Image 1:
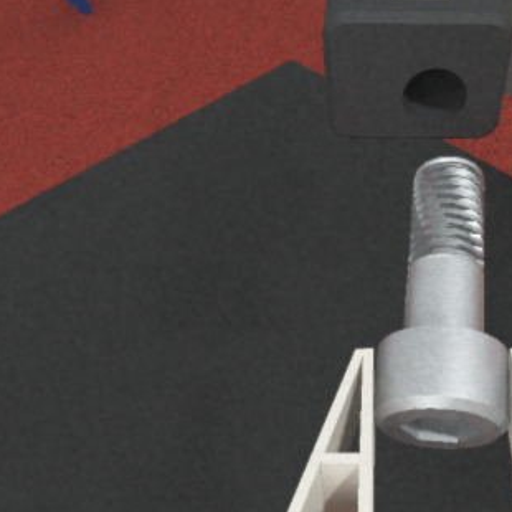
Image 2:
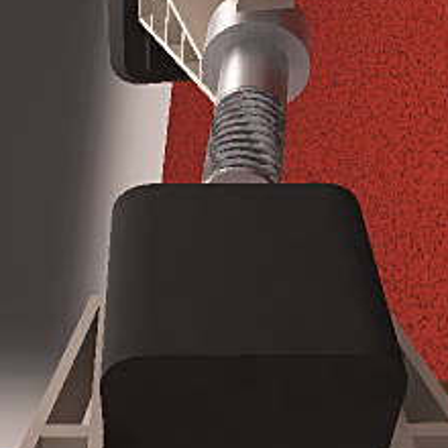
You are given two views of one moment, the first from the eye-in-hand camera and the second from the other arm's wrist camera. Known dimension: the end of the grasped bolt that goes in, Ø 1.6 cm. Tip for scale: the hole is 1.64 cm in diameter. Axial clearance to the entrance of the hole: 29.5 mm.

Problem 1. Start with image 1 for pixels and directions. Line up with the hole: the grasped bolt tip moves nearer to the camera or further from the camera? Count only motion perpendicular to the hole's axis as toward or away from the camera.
Nearer
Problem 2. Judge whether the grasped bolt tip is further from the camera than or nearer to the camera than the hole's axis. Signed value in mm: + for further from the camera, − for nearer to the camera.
+0.8
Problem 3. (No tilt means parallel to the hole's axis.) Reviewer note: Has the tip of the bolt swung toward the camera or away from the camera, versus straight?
The tip has swung 8° toward the camera.
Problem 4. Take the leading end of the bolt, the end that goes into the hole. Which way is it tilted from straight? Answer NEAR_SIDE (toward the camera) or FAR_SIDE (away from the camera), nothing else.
NEAR_SIDE
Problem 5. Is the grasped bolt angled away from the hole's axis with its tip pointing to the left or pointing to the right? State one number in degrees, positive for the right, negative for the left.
+6
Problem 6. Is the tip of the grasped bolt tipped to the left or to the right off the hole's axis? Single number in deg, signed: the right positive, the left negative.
+6
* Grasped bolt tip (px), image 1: [449, 178]
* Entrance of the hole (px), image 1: [434, 97]
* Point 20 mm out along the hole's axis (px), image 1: [438, 148]
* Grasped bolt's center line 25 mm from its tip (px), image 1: [445, 273]
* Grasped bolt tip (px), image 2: [240, 199]
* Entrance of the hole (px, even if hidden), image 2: [250, 306]
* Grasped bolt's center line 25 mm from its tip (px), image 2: [249, 118]
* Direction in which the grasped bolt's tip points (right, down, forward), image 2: [-0.15, 0.69, -0.71]
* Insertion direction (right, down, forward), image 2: [0.00, 0.64, -0.77]
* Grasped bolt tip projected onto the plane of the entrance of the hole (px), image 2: [253, 313]
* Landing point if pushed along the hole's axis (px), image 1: [441, 99]
